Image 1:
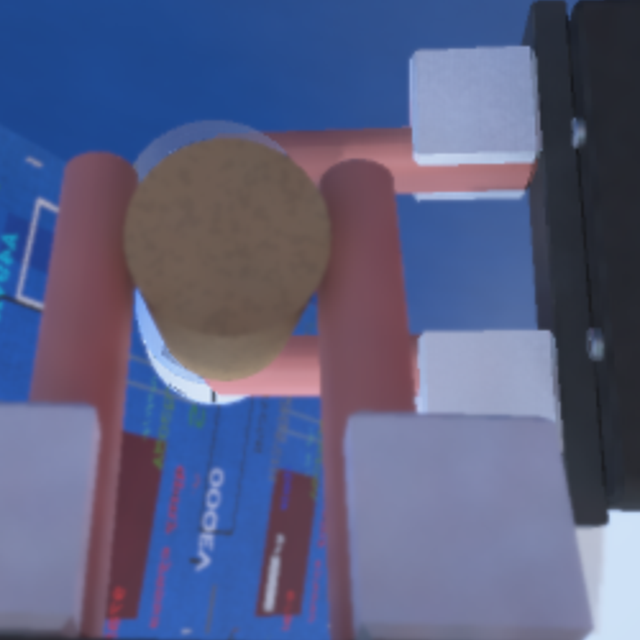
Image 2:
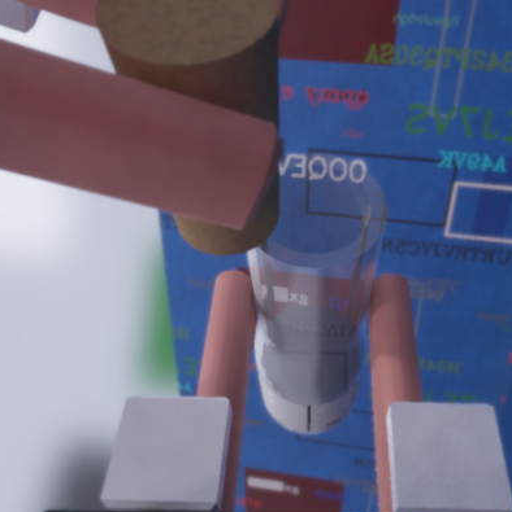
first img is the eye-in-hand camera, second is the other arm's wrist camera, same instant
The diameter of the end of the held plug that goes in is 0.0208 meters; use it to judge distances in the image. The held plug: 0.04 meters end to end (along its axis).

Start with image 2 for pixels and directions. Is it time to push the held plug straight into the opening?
Not yet. Shift the held plug 16.1 mm right. Then guide it straight in.
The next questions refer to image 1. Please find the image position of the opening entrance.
x=213, y=206
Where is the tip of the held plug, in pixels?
x=225, y=313
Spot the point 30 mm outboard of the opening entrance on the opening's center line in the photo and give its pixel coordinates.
x=212, y=129
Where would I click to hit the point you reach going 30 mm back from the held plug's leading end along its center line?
x=226, y=258
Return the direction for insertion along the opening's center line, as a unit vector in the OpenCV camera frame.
[0.00, 0.31, 0.95]
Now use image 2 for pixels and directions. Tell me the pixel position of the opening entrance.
x=314, y=207
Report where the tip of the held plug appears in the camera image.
x=227, y=213
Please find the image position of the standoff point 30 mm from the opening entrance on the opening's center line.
x=317, y=67
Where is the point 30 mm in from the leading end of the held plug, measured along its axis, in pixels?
x=200, y=74
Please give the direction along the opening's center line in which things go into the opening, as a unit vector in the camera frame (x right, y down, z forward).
[-0.01, 0.48, 0.88]
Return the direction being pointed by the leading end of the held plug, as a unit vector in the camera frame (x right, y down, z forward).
[-0.01, 0.48, 0.88]
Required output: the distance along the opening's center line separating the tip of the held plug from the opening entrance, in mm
0.1 mm
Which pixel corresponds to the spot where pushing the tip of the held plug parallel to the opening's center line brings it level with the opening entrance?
x=227, y=213
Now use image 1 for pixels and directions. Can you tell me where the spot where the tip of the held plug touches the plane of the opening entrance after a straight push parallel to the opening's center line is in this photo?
x=225, y=314
